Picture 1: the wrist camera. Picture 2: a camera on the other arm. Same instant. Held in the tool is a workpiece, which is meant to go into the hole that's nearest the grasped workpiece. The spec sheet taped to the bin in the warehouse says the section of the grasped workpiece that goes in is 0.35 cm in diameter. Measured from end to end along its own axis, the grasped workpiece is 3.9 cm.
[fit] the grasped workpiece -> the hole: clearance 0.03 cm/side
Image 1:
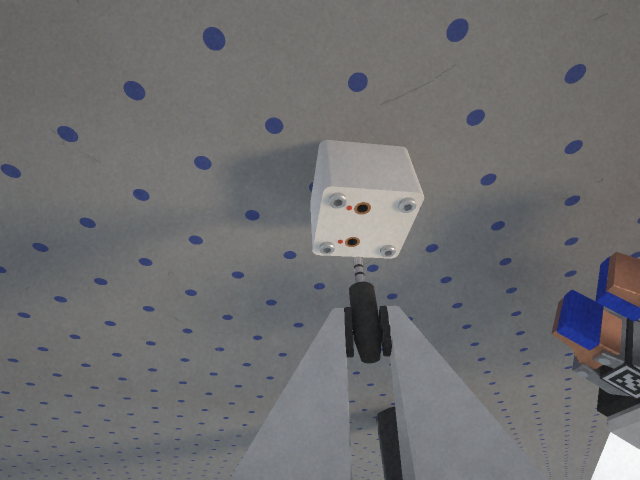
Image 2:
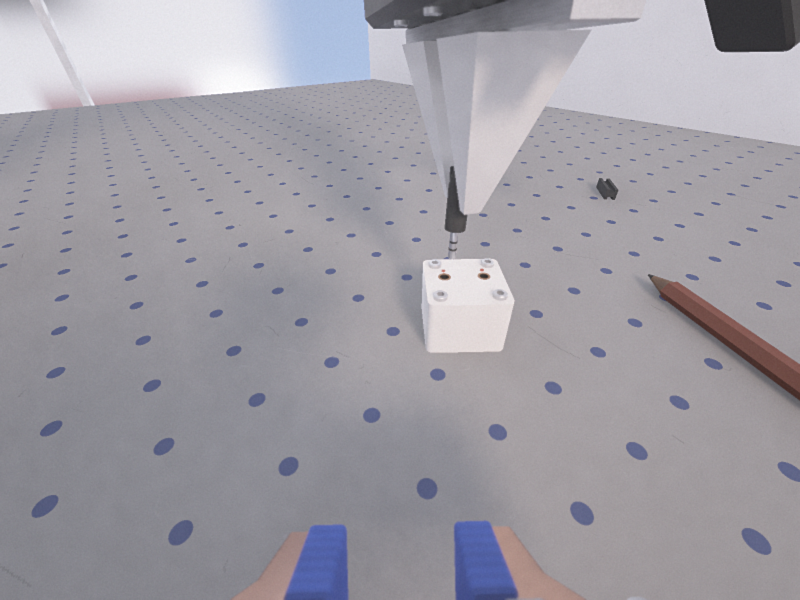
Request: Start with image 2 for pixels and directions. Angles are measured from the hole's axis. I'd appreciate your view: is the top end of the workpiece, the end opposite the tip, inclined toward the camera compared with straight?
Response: No
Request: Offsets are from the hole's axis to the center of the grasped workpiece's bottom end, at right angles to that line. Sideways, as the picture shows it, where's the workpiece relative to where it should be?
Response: Too far right
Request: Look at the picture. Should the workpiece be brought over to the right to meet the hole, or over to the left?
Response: left
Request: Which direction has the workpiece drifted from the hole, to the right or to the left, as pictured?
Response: It has drifted to the right.
